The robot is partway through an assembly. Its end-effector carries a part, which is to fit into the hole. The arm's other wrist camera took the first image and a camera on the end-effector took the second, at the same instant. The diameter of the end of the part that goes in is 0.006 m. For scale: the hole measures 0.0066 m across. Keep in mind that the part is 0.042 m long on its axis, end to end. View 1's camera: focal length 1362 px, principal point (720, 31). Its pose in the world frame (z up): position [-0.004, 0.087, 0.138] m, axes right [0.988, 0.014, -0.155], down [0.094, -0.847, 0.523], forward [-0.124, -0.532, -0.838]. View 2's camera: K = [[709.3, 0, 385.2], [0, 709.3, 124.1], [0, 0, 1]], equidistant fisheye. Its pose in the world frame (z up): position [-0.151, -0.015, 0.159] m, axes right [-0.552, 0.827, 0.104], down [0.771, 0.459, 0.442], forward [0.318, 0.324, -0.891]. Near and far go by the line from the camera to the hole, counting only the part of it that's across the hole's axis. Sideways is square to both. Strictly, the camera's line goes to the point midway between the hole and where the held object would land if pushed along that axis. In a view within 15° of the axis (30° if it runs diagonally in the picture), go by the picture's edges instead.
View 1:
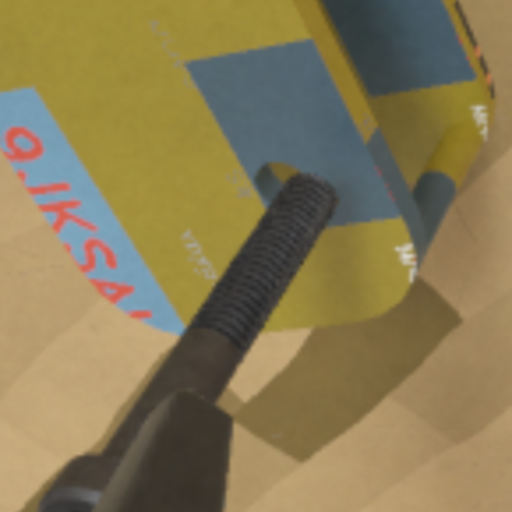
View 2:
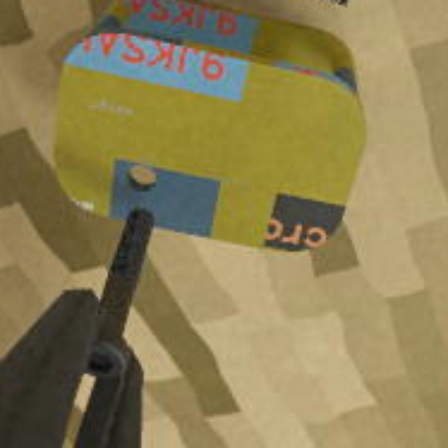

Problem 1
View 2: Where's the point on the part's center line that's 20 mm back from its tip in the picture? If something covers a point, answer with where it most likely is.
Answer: (122, 278)
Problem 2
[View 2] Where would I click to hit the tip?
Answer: (141, 219)
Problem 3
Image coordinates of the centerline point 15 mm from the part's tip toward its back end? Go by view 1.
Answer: (248, 292)
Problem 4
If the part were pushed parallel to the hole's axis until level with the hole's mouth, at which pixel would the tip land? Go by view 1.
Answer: (331, 165)
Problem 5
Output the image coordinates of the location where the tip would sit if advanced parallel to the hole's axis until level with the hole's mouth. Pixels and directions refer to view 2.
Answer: (145, 206)
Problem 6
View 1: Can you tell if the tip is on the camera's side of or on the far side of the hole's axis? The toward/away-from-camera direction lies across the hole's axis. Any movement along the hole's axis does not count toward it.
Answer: camera's side
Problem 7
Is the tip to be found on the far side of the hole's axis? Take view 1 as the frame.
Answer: no
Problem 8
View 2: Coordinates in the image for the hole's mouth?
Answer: (141, 178)
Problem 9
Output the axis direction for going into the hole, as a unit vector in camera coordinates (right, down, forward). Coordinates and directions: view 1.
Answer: [0.15, -0.52, 0.84]
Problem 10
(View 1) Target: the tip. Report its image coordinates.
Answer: (312, 193)
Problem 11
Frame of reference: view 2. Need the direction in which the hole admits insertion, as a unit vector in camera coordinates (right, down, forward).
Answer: [-0.10, -0.44, 0.89]
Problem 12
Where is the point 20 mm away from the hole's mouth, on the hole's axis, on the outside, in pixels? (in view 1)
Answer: (195, 314)
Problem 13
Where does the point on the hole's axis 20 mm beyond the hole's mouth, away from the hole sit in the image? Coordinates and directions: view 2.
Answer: (121, 232)
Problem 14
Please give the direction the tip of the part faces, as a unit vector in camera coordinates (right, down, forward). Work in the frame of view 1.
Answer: [0.15, -0.52, 0.84]
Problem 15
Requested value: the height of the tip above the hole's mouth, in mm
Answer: 4.9
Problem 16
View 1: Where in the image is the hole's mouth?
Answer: (283, 186)
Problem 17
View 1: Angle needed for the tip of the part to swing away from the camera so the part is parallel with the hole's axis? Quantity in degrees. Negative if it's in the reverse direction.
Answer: 0
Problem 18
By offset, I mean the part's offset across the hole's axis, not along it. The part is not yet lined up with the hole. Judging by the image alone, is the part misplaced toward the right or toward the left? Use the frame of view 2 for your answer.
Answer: Toward the right
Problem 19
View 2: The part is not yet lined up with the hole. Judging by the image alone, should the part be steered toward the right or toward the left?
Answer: Toward the left
